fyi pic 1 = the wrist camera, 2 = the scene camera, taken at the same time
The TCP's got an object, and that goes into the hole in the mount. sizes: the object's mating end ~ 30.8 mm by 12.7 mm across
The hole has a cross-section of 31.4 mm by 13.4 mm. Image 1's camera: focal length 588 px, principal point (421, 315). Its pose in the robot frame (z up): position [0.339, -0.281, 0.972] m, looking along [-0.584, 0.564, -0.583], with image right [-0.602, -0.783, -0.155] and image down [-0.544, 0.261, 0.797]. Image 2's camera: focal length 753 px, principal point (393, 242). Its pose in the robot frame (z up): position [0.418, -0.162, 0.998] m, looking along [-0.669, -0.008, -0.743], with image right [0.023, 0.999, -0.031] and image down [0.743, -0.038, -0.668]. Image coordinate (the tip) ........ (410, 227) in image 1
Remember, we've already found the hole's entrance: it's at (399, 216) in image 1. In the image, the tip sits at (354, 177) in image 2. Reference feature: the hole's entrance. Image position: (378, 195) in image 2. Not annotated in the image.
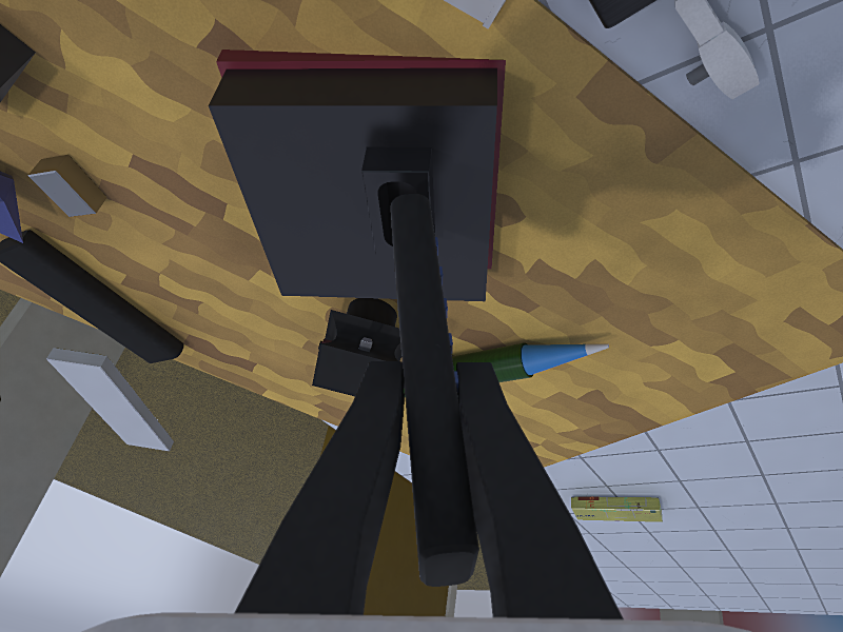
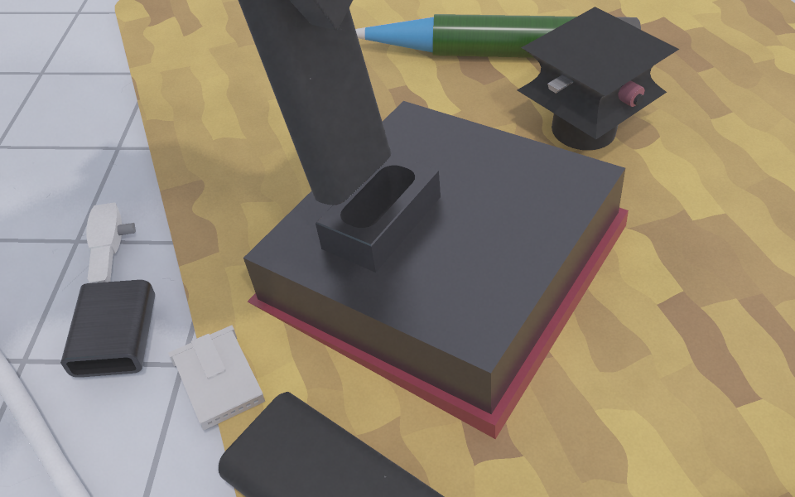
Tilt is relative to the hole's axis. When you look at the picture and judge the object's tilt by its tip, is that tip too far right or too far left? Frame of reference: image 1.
The tip is too far left.
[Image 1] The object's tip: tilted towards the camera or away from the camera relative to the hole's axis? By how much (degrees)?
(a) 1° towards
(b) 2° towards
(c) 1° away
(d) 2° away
d
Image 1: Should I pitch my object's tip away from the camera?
No.
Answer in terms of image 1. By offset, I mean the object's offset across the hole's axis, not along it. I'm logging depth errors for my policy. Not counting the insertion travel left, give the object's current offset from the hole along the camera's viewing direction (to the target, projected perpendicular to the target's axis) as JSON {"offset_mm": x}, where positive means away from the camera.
{"offset_mm": -5}
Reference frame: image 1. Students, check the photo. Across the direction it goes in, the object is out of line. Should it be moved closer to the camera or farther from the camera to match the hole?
Farther
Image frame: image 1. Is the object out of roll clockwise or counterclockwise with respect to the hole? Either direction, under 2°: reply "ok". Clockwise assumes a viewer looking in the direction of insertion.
clockwise
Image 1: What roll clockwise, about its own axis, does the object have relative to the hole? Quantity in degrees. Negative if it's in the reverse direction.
2
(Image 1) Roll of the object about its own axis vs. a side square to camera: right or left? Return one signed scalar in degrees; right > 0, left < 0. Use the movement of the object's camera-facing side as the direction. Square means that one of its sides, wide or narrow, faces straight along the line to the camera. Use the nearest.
3
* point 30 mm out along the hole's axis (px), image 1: (390, 283)
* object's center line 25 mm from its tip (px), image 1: (417, 284)
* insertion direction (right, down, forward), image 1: [0.08, -0.80, 0.59]
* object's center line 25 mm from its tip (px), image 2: (331, 109)
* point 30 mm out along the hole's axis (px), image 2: (367, 120)
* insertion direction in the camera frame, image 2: [0.10, 0.70, 0.71]
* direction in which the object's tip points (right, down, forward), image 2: [0.23, 0.74, 0.63]
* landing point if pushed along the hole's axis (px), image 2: (358, 198)
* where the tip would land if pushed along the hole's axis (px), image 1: (413, 207)
